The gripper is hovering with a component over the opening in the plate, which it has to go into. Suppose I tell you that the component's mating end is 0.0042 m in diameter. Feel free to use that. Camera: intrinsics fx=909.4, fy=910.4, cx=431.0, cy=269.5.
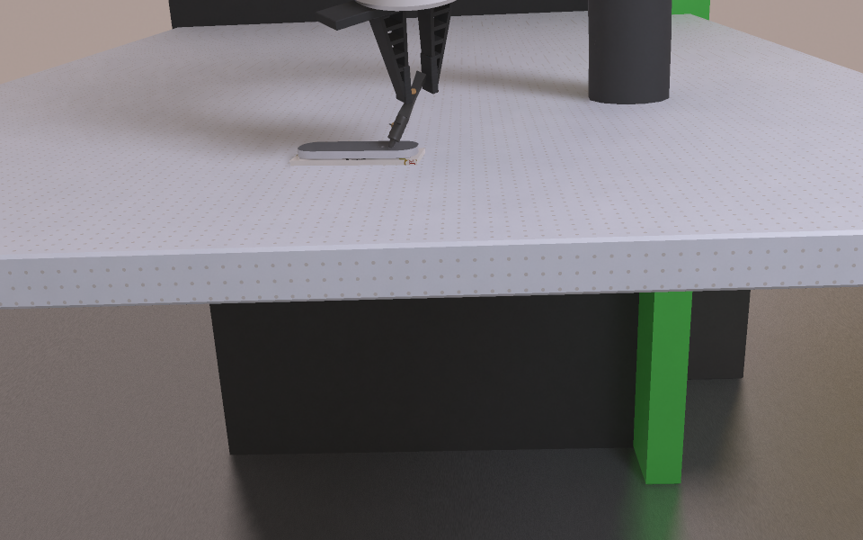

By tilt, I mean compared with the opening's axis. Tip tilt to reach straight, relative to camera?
22° away from the camera.

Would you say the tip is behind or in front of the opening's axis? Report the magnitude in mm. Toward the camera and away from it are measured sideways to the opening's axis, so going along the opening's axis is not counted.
Can't tell exactly from this view: somewhere between 14.0 mm in front and 0.0 mm. A closer look or another angle would help.

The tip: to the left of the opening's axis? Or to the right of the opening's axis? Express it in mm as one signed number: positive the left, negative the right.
-6.2

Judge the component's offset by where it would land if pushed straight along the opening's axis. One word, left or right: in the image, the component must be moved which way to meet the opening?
left

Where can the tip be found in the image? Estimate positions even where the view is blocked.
(390, 147)

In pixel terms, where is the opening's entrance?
(380, 146)

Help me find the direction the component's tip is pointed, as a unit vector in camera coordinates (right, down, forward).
[-0.40, 0.92, -0.04]

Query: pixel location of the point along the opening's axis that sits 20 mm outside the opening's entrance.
(379, 117)

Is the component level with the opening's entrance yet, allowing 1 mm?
yes

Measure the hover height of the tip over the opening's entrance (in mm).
0.8

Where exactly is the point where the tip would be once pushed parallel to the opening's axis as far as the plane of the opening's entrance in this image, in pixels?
(390, 148)

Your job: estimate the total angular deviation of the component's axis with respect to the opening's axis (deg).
34
